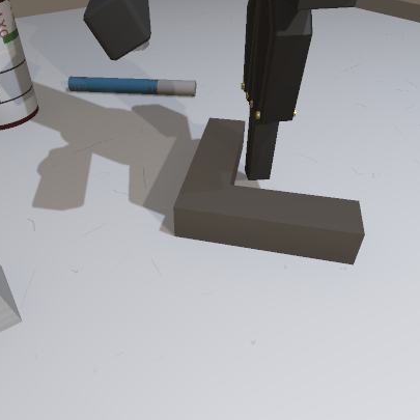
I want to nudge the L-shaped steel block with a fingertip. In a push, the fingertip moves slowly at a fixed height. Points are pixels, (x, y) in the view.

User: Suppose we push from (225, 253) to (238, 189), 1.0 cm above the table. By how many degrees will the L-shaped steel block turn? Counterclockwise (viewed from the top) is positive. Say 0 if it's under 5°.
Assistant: 0
